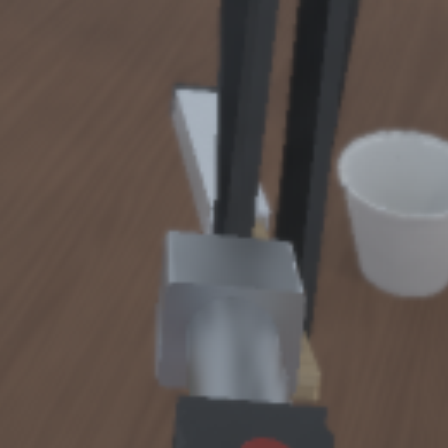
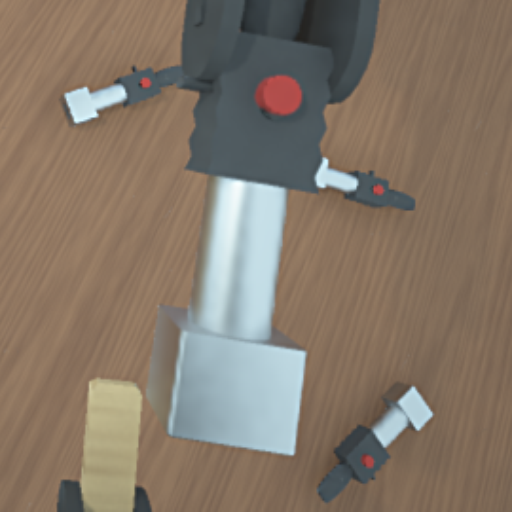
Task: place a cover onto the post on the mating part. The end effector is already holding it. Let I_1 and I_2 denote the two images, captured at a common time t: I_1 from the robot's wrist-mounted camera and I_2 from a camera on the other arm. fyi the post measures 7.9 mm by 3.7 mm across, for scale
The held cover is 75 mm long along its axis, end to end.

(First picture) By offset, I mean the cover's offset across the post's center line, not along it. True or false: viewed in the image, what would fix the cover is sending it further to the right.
True

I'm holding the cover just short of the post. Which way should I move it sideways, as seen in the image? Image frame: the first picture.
Right.

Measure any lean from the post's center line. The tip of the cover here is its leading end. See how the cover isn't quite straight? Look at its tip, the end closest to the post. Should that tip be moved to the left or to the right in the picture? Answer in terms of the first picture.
Left

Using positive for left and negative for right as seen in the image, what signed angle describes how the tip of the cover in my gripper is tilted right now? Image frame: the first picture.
-4°

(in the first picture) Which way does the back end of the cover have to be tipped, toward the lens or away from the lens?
Away from the lens

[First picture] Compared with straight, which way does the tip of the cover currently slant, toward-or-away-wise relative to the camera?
Away from the camera

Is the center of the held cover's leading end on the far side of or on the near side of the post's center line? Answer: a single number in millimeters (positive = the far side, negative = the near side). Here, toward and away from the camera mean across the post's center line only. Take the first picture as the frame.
-17.9

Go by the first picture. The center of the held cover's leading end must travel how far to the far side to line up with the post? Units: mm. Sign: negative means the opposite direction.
17.9
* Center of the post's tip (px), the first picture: (292, 390)
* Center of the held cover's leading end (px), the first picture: (224, 283)
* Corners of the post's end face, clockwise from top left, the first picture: (271, 382), (315, 385), (313, 399), (269, 396)
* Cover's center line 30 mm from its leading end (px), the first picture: (244, 428)
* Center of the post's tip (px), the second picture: (115, 382)
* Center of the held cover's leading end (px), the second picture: (215, 424)
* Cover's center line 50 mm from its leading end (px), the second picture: (262, 70)
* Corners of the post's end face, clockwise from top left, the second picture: (96, 378), (133, 381), (135, 386), (97, 382)
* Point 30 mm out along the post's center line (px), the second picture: (131, 192)
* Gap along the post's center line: 1.0 mm
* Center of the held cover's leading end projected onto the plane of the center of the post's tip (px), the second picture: (214, 431)
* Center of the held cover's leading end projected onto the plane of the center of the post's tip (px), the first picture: (222, 279)
